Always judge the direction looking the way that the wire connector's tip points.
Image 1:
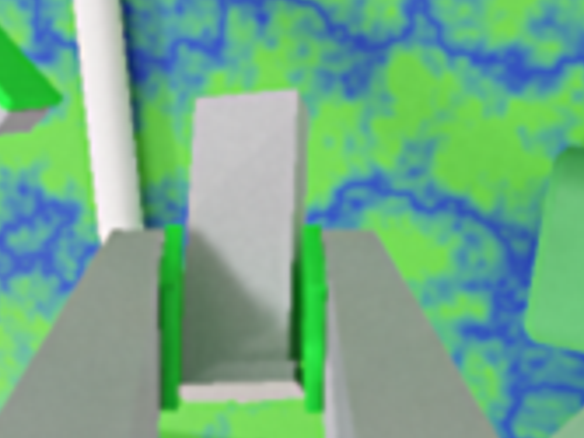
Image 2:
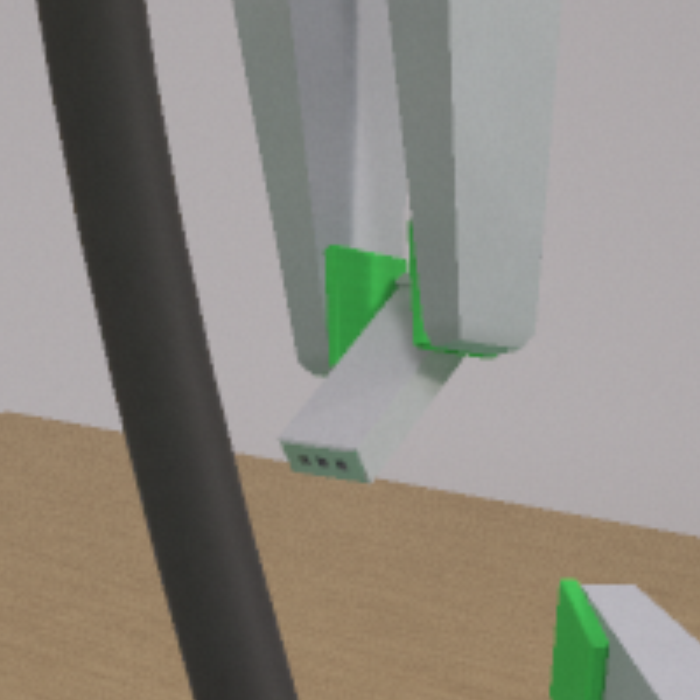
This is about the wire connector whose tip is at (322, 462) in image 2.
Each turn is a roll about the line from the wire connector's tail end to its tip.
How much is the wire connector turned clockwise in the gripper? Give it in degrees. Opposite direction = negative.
-17
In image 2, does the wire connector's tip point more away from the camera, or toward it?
toward
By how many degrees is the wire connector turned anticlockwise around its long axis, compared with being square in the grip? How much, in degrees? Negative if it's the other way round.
17
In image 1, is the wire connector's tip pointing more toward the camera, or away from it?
away
